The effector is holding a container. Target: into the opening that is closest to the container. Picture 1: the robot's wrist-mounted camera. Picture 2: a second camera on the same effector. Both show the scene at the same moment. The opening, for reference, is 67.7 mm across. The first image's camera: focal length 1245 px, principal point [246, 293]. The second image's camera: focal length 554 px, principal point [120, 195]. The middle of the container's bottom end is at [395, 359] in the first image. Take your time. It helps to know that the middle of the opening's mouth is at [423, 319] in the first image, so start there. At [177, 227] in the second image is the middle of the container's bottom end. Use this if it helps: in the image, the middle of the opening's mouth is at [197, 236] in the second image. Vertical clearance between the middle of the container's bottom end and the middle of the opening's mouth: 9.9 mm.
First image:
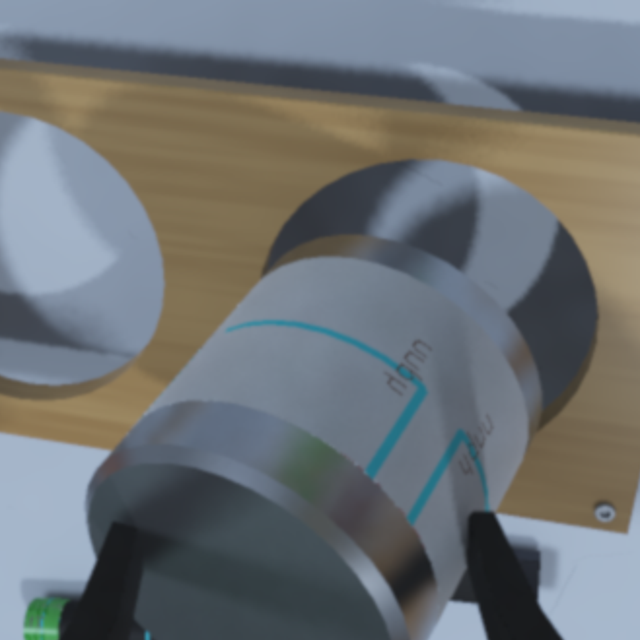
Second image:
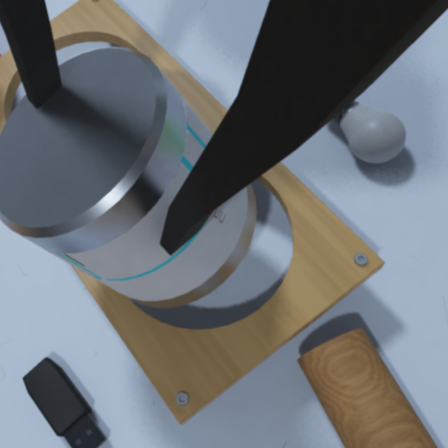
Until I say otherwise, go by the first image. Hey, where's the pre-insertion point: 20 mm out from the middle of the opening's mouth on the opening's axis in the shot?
[412, 366]
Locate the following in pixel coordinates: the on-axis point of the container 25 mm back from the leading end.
[339, 441]
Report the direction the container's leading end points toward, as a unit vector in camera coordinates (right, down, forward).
[0.49, -0.56, 0.67]
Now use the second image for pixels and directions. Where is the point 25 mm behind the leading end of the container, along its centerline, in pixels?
[140, 196]
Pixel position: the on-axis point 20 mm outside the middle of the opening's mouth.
[191, 216]
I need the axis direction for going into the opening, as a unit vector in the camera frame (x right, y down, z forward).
[0.23, 0.41, 0.88]
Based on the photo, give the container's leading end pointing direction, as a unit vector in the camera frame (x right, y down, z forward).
[0.54, 0.44, 0.72]
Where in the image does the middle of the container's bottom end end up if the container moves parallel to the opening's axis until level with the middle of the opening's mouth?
[181, 236]
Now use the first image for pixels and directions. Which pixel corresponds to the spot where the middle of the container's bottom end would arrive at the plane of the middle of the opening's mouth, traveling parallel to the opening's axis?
[401, 336]
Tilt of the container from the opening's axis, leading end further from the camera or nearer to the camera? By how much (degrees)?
Nearer, 15 degrees
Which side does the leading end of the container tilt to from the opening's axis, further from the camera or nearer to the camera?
Nearer
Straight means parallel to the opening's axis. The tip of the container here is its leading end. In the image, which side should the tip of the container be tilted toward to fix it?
Left
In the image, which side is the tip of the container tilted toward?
Right
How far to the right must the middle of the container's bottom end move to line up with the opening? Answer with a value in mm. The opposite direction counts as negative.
3
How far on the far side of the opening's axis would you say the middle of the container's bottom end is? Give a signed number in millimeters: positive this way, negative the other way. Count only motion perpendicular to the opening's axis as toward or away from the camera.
5
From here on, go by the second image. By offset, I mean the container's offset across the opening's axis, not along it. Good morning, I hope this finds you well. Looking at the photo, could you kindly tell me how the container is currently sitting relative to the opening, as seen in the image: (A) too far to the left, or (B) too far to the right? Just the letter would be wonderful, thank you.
A
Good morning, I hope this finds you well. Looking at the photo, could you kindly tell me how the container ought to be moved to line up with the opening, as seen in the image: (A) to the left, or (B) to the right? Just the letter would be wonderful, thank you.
B
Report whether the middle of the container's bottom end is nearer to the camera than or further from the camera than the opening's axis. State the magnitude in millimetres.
Further, 2 mm
